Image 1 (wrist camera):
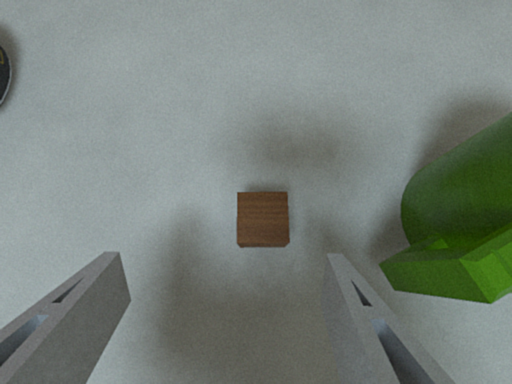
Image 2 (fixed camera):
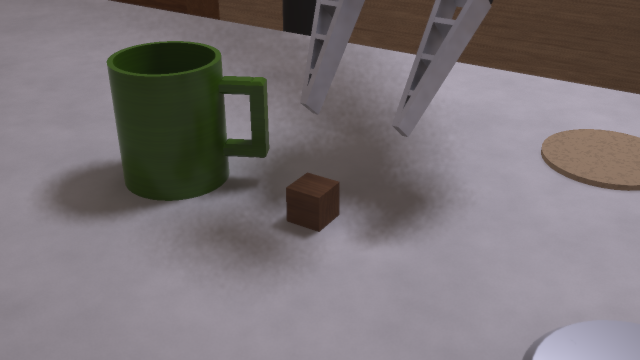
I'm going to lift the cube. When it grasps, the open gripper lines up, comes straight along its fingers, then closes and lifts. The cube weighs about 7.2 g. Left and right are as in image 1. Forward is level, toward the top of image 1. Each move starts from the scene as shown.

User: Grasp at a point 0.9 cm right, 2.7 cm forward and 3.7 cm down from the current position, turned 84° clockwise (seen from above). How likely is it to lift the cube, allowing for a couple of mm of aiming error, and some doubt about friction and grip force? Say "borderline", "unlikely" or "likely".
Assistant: likely

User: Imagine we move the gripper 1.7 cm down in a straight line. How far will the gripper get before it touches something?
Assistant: All the way

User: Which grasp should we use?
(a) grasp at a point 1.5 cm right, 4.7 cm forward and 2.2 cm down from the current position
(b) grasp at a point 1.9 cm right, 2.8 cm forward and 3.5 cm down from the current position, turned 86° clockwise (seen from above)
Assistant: (b)

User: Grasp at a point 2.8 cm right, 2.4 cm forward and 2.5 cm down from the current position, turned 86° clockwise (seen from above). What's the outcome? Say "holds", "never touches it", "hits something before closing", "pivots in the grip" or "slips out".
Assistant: never touches it

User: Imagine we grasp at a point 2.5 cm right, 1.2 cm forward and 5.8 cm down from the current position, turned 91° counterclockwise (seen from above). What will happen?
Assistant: A finger hits the mug on the way in.

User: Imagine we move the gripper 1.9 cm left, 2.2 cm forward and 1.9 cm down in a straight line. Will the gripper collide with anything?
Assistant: No.

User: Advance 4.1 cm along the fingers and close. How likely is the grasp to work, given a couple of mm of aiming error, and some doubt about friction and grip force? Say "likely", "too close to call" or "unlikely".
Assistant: too close to call
